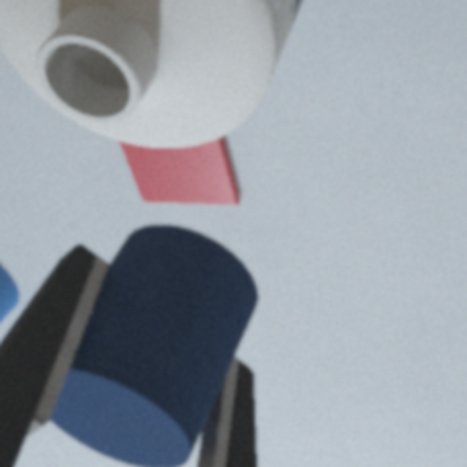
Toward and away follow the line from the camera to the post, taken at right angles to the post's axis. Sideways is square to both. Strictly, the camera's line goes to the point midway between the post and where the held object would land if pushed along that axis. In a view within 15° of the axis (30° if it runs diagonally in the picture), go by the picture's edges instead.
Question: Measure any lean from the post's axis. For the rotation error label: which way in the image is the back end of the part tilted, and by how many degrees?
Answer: Left, 5.3°

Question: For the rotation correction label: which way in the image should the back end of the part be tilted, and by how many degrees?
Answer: Right, 5.3°

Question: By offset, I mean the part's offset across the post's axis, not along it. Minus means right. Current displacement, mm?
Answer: -32.9 mm

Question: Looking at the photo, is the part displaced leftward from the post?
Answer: No
